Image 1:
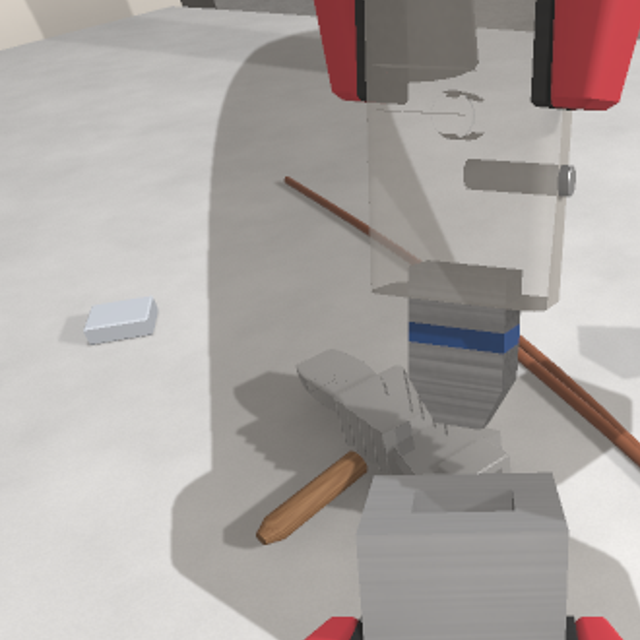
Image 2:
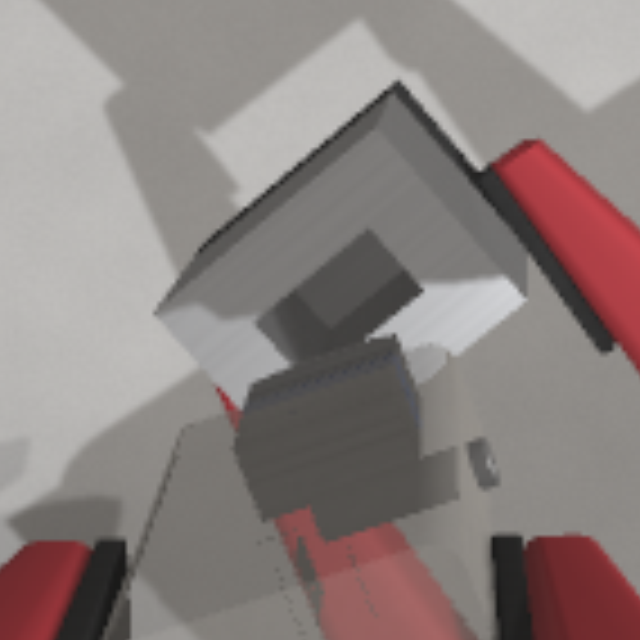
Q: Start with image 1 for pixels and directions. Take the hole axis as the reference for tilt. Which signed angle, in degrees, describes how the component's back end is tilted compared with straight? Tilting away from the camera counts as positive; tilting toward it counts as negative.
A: -3°

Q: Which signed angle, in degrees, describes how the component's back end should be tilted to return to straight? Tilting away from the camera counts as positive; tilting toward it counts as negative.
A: +3°

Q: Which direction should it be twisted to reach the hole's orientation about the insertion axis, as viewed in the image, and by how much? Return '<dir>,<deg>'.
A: counterclockwise,21

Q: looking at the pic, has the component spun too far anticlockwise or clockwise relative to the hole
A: clockwise

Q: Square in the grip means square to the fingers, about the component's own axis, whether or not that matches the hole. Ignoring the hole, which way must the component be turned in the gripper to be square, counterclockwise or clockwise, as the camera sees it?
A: It must be turned clockwise in the gripper.

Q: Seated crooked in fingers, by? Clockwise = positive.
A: -19°

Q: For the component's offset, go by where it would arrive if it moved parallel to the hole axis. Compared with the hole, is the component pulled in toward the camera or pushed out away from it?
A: Pulled in

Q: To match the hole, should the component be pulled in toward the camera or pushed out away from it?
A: Pushed out

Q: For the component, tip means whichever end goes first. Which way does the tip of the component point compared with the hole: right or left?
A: Left

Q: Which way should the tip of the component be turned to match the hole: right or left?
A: Right
